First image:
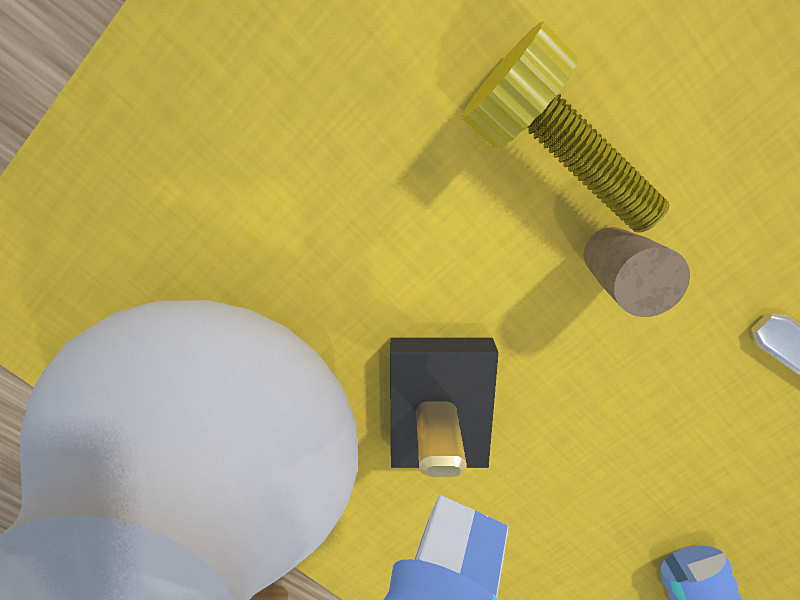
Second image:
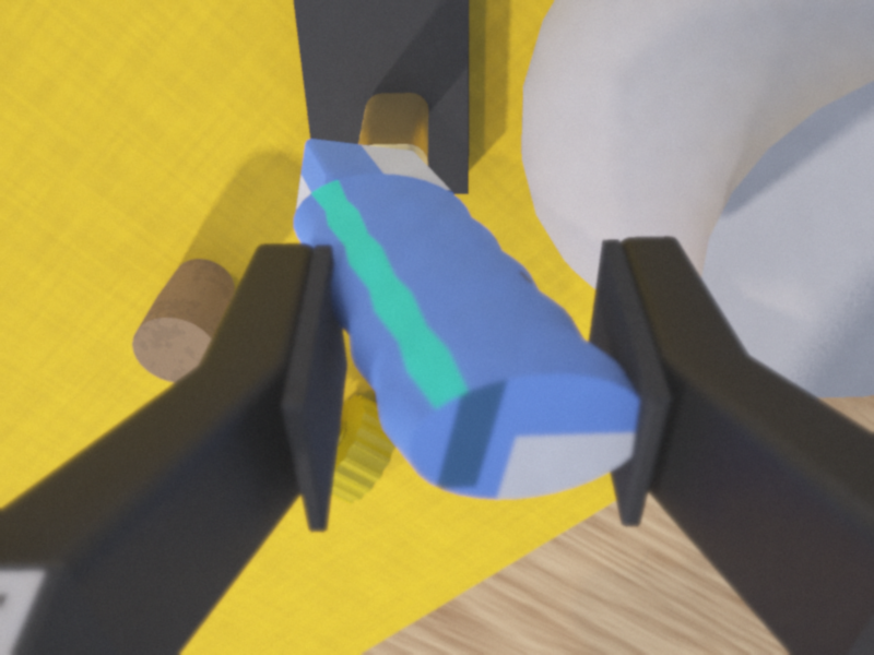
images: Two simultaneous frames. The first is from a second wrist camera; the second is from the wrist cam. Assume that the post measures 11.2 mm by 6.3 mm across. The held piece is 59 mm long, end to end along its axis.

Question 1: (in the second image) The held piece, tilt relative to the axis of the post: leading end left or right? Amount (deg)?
17 deg left
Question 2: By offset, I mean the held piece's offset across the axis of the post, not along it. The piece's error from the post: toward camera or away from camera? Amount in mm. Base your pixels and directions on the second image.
Toward camera, 2.7 mm.
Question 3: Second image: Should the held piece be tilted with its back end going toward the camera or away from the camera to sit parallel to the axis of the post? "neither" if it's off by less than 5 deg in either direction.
Away
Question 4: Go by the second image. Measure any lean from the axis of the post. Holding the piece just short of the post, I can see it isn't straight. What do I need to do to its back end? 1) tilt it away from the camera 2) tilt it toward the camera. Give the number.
1
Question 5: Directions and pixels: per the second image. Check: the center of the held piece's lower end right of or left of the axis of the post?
Left
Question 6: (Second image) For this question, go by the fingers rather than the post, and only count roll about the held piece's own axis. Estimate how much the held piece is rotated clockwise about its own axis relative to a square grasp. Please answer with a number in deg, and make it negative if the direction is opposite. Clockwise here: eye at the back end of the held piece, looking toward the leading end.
+14
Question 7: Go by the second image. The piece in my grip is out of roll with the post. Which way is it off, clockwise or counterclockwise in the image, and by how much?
Clockwise, by 15°.
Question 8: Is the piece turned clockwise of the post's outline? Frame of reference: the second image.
Yes.
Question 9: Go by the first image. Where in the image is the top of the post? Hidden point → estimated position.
(443, 471)
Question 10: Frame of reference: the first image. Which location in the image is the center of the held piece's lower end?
(466, 524)
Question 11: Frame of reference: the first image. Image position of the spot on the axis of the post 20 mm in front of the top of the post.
(451, 543)
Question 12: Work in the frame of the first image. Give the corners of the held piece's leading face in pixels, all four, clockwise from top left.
(439, 493), (509, 524), (493, 554), (426, 523)
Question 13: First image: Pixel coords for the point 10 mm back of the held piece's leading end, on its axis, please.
(456, 565)
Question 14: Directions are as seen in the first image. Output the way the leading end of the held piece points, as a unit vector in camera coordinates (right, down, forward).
[0.32, -0.43, 0.85]
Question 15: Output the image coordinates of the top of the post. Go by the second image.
(390, 168)
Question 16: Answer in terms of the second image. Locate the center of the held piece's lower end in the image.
(356, 181)
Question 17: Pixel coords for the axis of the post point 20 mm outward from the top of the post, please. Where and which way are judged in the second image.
(384, 232)
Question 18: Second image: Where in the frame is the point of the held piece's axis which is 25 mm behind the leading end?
(409, 257)
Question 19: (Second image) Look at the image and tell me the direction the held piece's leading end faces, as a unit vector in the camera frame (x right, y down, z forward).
[-0.33, -0.50, 0.80]
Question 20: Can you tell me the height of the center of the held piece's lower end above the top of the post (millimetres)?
11.9
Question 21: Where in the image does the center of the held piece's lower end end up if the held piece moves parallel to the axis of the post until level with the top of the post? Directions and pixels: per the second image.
(362, 146)
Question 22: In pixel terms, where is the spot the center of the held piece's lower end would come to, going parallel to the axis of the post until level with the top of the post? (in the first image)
(460, 483)
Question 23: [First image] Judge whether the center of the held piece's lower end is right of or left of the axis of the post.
Right
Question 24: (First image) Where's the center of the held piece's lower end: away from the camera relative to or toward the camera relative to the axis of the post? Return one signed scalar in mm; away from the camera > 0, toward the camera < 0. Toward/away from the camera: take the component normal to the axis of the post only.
+4.1
